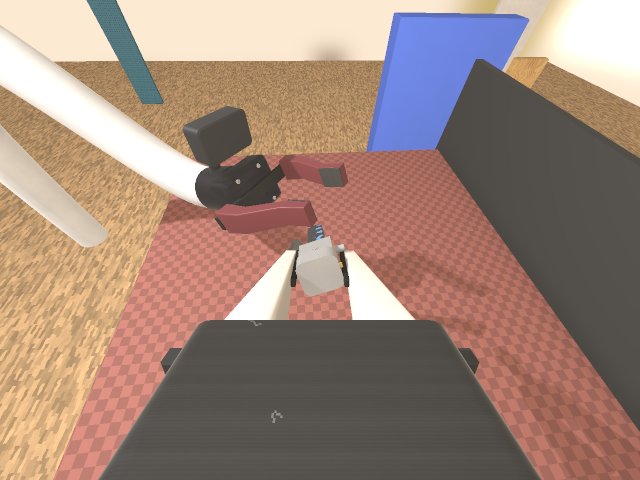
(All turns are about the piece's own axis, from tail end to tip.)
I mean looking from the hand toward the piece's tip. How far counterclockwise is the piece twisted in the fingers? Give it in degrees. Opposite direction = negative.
18.3

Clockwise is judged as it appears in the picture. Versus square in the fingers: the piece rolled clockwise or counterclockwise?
Counterclockwise

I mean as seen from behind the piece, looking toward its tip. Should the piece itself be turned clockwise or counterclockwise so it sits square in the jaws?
Clockwise

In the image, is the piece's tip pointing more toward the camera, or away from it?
Away
